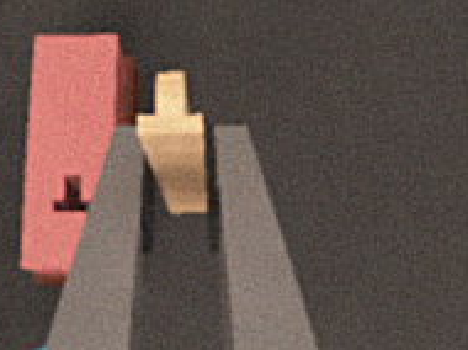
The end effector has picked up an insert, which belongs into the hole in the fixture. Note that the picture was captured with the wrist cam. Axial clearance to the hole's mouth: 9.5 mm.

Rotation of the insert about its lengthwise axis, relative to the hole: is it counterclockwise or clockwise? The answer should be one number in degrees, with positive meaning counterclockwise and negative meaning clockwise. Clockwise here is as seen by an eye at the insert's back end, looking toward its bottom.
0

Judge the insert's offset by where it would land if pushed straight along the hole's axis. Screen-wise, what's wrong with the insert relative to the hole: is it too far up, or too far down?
It's too far down on the screen.

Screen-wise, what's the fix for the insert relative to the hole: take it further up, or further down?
Take it further up on the screen.

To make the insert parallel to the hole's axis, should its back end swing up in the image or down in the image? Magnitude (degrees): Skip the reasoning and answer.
0 degrees

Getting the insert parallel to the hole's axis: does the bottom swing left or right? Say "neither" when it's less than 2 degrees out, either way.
neither
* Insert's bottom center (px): (189, 194)
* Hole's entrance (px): (72, 193)
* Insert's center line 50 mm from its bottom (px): (178, 141)
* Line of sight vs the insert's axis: 11 degrees
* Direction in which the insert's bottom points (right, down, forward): [0.05, 0.38, 0.92]
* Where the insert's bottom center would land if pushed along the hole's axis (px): (190, 200)
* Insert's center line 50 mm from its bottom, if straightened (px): (185, 141)
